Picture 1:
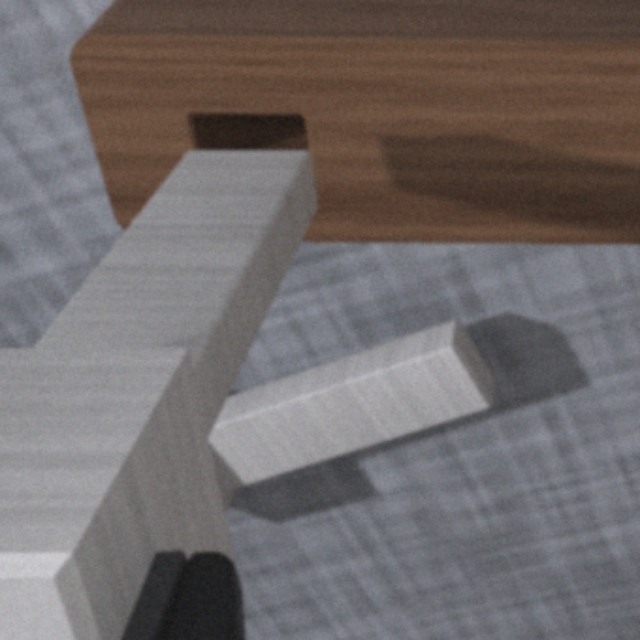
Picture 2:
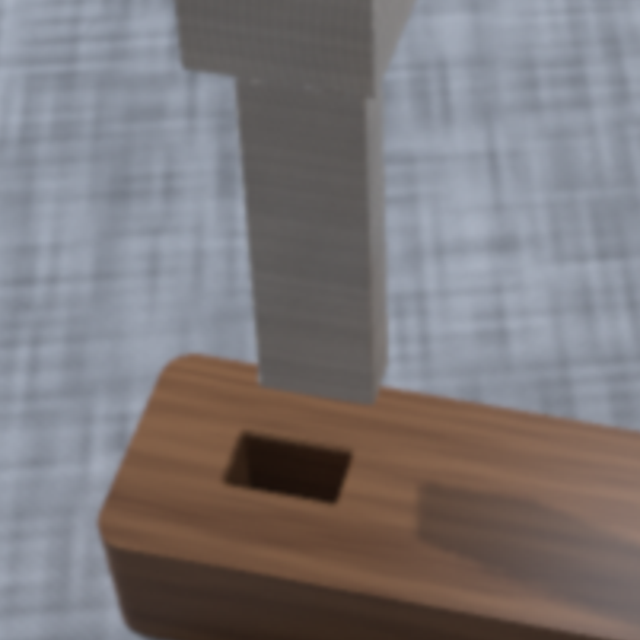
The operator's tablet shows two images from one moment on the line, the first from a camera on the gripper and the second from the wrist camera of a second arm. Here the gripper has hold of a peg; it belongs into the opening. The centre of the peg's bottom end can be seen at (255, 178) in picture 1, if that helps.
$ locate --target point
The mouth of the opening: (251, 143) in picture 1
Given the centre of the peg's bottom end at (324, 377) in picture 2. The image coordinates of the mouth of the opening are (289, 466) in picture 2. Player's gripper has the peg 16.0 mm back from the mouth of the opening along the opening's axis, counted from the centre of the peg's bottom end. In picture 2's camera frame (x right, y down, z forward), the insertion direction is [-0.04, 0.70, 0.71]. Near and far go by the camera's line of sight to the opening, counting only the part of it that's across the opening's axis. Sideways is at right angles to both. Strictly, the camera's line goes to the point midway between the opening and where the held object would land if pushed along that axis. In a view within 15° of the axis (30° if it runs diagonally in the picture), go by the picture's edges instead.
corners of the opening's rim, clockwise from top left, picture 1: (189, 115), (303, 116), (311, 170), (201, 169)
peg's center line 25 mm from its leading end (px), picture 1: (195, 274)
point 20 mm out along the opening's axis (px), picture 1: (213, 220)
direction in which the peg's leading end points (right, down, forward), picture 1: [-0.02, -0.52, 0.86]
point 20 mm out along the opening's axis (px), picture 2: (276, 374)
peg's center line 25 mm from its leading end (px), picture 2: (316, 232)
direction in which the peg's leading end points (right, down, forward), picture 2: [-0.05, 0.77, 0.64]
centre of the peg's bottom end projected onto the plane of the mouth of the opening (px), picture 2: (332, 450)
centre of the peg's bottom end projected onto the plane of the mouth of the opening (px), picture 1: (282, 119)
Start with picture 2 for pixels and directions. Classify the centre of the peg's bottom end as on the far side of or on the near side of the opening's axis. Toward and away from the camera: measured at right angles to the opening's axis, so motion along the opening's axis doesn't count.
far side
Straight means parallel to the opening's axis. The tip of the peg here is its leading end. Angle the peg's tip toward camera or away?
away
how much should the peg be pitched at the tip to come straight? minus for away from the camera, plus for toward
-6°
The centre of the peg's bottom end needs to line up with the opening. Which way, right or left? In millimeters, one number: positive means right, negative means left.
-6
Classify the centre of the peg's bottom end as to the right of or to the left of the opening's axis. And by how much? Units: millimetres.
6 mm right
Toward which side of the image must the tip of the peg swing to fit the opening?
Right
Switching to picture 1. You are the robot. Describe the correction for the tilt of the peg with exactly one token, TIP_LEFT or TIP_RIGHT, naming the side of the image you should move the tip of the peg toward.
TIP_LEFT
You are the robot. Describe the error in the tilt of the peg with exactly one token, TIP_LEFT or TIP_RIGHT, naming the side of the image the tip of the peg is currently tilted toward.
TIP_RIGHT
